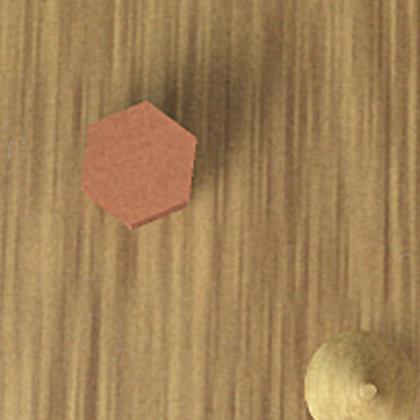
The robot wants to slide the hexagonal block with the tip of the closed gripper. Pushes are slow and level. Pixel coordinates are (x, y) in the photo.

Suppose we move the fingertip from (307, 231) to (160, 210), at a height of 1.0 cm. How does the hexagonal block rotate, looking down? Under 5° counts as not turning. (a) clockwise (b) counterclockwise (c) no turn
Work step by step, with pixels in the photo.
In the photo, it goes mostly left.
The center of mass is at (139, 167).
The push's line passes below the center of mass.
Pushing left, below the center of mass, turns it clockwise.
Answer: a
